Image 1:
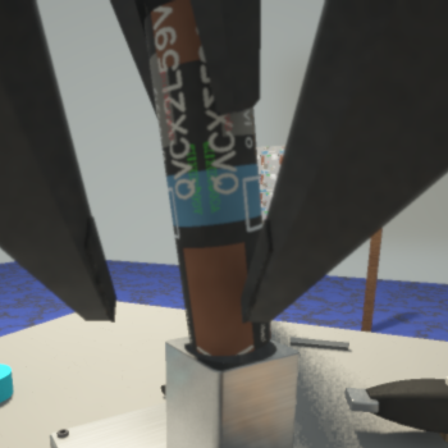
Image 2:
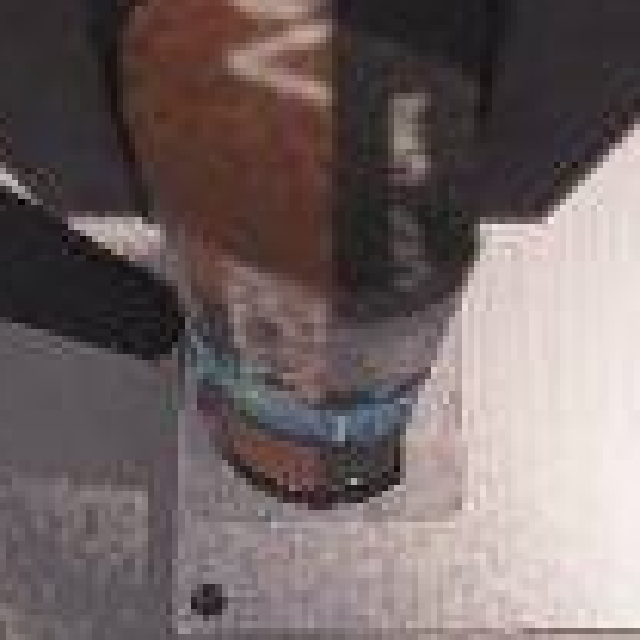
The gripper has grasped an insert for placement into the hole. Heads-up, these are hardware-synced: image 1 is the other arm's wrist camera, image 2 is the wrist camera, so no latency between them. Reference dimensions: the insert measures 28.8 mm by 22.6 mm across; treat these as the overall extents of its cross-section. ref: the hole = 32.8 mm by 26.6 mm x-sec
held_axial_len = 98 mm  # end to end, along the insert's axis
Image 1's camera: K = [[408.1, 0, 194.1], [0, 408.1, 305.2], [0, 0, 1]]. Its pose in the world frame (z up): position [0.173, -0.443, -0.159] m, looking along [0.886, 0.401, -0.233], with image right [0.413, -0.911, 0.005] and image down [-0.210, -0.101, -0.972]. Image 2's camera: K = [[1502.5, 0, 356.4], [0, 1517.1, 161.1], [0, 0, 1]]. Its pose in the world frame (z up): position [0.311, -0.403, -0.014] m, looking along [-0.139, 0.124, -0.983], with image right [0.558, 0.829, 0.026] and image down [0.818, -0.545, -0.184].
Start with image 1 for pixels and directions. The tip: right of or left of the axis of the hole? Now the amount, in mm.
0.1 mm left
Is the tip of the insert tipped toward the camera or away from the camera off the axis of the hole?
away
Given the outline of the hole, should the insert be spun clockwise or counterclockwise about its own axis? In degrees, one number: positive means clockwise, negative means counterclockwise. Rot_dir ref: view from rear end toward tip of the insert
0
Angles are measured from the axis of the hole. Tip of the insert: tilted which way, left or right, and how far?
7° to the right
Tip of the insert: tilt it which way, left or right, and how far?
7° to the left
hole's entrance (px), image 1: (230, 346)
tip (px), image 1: (230, 338)
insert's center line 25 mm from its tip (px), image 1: (222, 269)
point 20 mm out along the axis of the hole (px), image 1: (231, 290)
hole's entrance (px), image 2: (323, 375)
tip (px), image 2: (322, 373)
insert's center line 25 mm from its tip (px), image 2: (326, 328)
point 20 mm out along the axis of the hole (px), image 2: (324, 367)
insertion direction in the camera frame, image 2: [-0.03, 0.18, 0.98]
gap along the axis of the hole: 2.9 mm
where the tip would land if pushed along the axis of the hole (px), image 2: (322, 374)
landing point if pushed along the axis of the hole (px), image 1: (229, 346)
